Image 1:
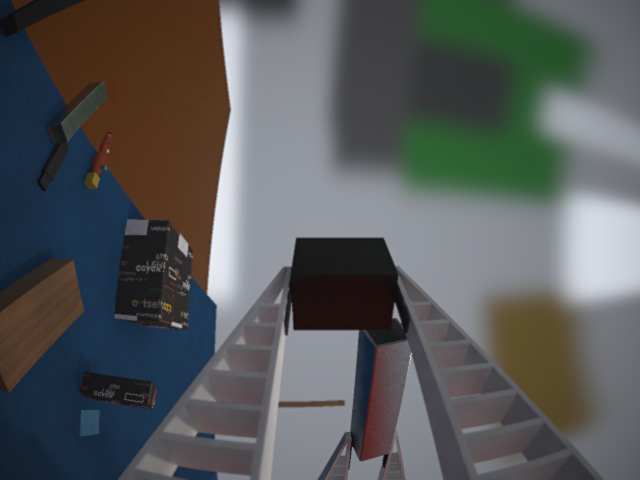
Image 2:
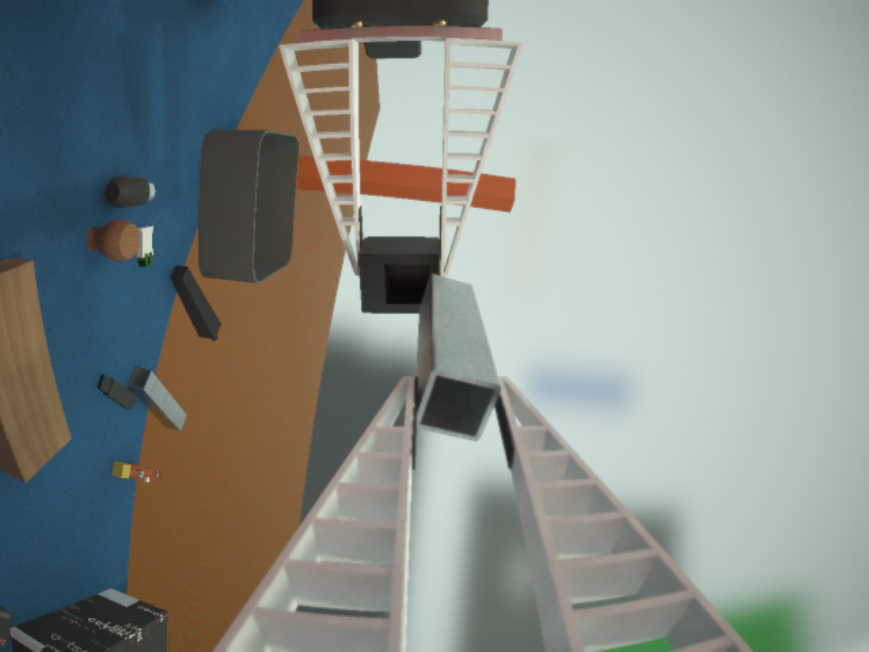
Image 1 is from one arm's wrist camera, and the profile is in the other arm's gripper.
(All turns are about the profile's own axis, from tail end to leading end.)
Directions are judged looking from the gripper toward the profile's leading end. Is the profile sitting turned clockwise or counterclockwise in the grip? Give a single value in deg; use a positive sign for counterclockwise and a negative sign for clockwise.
-16
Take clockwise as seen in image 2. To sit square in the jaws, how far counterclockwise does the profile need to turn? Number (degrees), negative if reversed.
16
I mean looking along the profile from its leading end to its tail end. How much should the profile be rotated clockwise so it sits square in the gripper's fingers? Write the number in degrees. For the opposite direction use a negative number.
16
